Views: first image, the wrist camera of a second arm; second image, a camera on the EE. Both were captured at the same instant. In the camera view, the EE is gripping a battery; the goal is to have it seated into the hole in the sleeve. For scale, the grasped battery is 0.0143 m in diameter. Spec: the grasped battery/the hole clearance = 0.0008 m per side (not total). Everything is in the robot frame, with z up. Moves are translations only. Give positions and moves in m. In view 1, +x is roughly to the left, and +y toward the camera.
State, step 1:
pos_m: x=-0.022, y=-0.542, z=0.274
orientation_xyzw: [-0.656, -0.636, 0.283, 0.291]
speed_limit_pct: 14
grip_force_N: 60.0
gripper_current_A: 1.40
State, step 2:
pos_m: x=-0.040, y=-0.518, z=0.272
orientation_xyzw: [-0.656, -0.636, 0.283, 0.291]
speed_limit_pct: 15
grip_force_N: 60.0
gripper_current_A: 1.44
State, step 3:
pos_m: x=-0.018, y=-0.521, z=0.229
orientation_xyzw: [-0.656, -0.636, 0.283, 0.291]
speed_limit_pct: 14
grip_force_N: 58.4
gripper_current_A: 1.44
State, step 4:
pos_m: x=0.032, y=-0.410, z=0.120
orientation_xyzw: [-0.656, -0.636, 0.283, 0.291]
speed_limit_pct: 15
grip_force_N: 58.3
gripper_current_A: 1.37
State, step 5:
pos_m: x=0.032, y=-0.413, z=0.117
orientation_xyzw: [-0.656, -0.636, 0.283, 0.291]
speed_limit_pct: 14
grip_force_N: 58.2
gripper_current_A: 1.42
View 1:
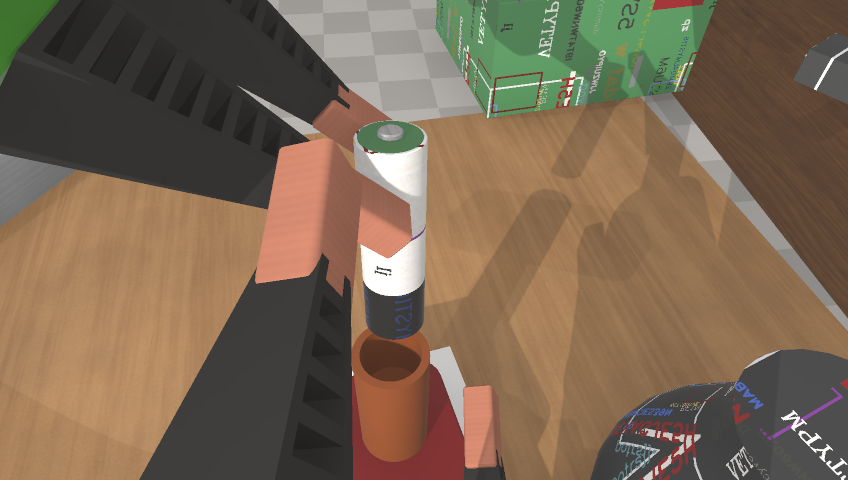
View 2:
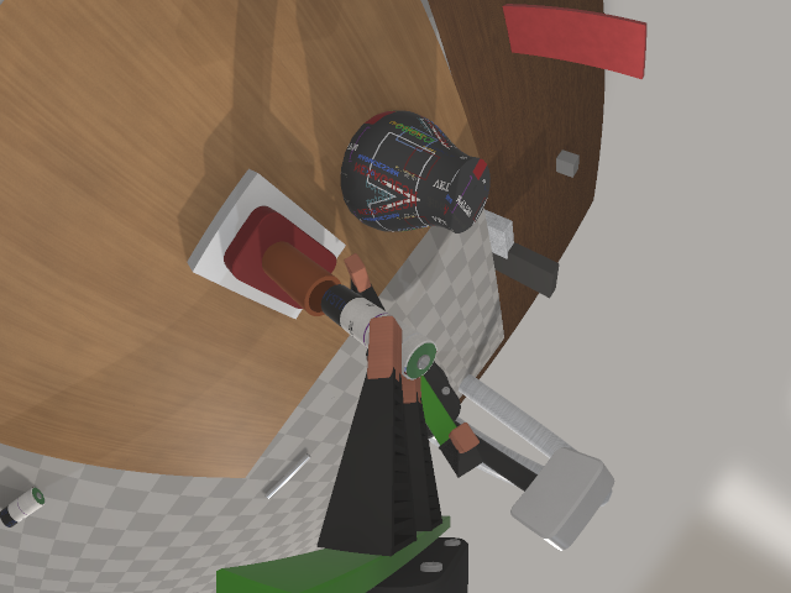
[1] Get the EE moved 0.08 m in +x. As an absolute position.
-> x=0.112, y=-0.413, z=0.117
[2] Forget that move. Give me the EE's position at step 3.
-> x=-0.018, y=-0.521, z=0.229
